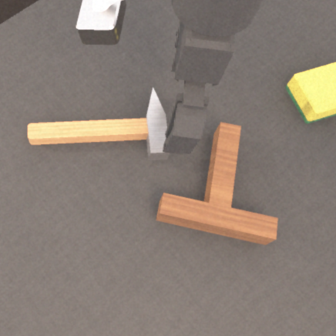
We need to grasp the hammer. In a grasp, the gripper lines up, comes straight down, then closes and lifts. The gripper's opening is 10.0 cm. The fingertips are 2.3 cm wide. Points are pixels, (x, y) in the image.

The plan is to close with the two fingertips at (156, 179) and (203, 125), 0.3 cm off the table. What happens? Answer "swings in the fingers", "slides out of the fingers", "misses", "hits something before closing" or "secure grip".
slides out of the fingers
